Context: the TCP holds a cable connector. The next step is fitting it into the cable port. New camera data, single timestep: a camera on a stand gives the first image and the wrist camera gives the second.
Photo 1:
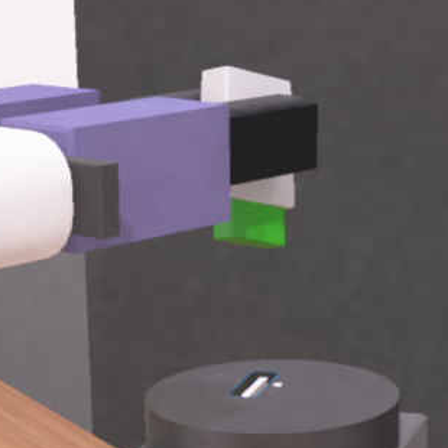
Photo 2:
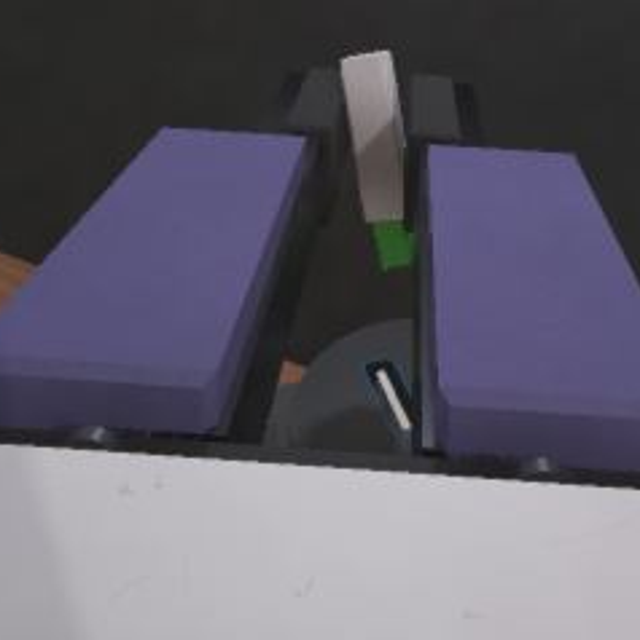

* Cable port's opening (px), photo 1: (254, 384)
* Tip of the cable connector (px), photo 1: (249, 243)
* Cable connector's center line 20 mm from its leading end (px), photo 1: (248, 162)
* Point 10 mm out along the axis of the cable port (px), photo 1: (253, 345)
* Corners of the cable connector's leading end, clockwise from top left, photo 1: (212, 239), (231, 237), (286, 246), (267, 248)
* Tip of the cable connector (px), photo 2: (398, 251)
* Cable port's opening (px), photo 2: (393, 395)
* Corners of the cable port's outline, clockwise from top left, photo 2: (362, 364), (390, 358), (426, 430), (396, 438)
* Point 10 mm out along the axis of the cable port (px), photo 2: (396, 357)
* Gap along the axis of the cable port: 0.0358 m
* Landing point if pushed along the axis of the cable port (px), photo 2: (387, 391)
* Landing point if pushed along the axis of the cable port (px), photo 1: (252, 382)
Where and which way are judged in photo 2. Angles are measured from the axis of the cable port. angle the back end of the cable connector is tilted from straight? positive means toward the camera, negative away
-17°
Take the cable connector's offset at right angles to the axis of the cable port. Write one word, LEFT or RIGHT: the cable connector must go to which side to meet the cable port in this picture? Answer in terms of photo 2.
RIGHT
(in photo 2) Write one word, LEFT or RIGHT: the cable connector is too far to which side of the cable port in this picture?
LEFT
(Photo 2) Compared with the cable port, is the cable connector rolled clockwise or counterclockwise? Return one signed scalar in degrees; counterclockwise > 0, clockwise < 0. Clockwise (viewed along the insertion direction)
-22
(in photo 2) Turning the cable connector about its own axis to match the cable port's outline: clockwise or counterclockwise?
Counterclockwise
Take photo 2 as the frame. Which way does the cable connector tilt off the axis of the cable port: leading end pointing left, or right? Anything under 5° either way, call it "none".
Right
